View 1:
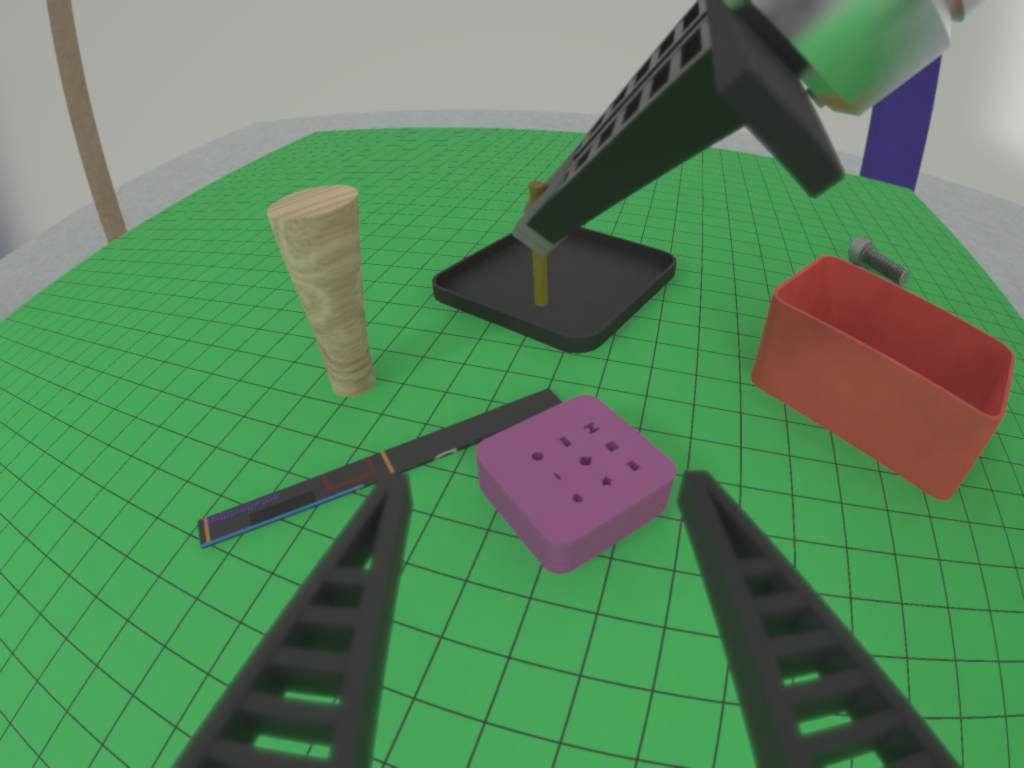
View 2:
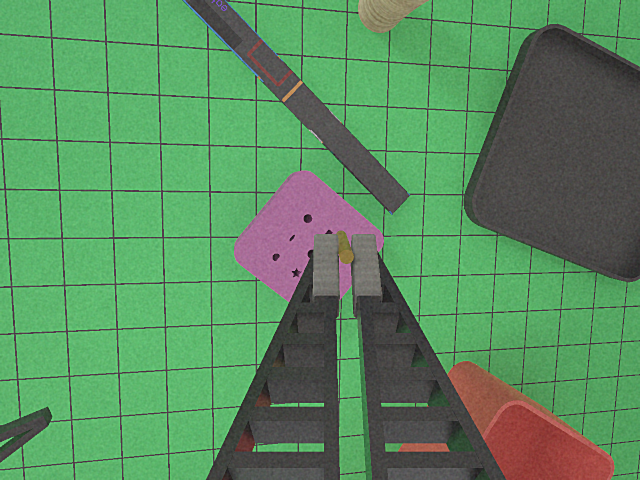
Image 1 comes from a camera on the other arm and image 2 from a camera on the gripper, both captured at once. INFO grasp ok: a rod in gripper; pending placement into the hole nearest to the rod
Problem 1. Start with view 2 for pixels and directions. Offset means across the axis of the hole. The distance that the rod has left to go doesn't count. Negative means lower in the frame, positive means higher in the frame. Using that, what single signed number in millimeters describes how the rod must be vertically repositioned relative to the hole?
+0.9 mm
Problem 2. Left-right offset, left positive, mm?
-1.6 mm
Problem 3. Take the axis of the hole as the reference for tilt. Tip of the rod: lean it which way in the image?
Left
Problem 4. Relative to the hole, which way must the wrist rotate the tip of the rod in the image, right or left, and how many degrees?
Left, 11 degrees
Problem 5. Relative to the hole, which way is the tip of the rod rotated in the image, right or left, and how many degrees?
Right, 11 degrees
